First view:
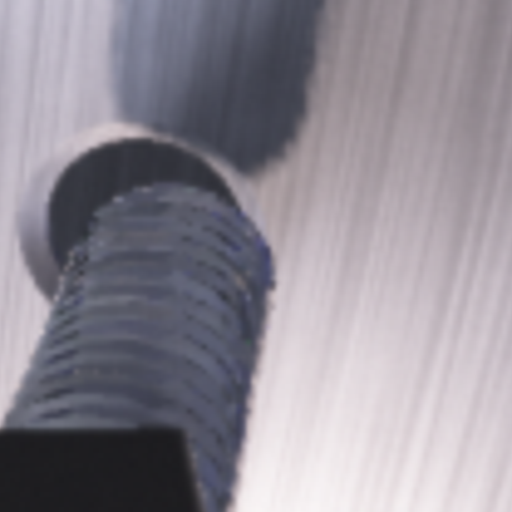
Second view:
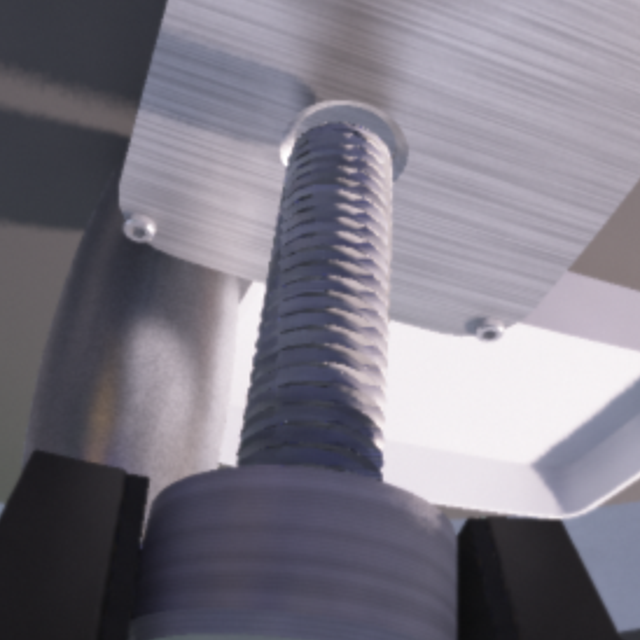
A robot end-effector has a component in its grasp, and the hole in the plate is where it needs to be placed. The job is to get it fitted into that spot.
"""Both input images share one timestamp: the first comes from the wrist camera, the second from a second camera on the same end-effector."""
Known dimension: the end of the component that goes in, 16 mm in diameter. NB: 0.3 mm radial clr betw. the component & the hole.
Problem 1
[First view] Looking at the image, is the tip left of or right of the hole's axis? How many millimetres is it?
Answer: 3.4 mm right
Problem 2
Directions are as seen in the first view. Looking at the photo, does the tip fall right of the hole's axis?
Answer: yes
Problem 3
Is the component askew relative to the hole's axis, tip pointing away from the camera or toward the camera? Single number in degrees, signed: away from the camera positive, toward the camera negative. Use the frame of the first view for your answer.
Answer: 1.0
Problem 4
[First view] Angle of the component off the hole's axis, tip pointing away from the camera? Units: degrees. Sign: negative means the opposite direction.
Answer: 1.0
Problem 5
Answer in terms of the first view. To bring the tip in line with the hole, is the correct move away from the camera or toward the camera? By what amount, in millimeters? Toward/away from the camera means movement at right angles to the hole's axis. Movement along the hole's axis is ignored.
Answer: 2.3 mm away
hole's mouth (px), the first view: (141, 239)
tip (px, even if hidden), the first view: (174, 272)
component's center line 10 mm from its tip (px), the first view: (155, 337)
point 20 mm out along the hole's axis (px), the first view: (85, 362)
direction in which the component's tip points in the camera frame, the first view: [0.21, -0.26, 0.94]
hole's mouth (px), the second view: (344, 151)
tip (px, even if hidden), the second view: (340, 161)
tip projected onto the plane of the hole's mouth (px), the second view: (343, 131)
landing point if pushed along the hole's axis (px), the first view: (190, 231)
